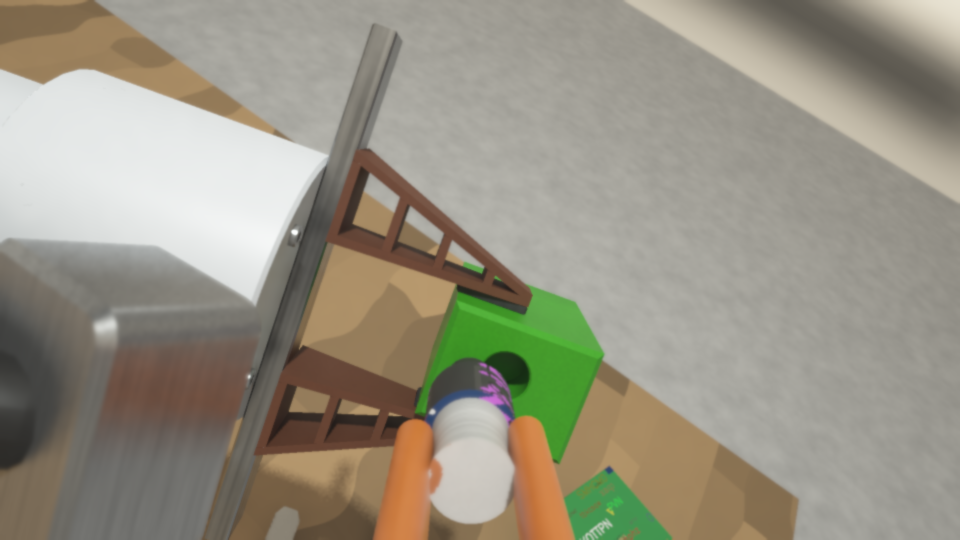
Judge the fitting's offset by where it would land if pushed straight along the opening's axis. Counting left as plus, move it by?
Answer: -8.1 mm
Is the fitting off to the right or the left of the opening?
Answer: It's off to the left.
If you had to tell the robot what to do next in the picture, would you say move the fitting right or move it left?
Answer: I'd say move it right.
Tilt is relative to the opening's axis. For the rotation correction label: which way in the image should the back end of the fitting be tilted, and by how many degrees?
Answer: Left, 2°
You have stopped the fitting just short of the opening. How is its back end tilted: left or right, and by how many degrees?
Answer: Right, 2°
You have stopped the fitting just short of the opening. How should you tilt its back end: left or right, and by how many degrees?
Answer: Left, 2°
